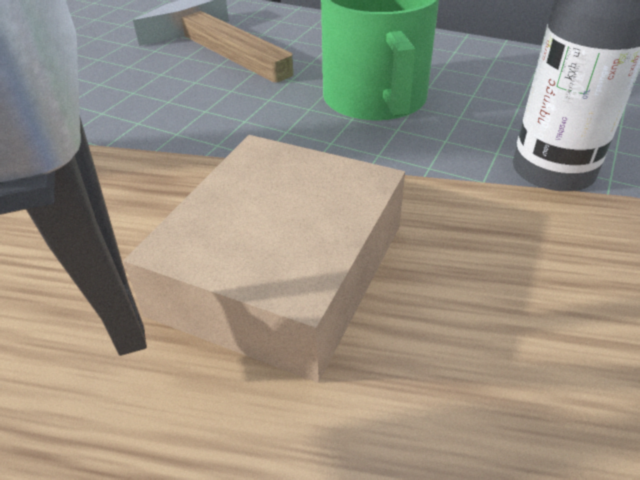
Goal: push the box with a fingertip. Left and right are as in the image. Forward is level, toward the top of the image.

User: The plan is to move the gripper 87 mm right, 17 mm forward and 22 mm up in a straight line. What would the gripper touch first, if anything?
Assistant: The box
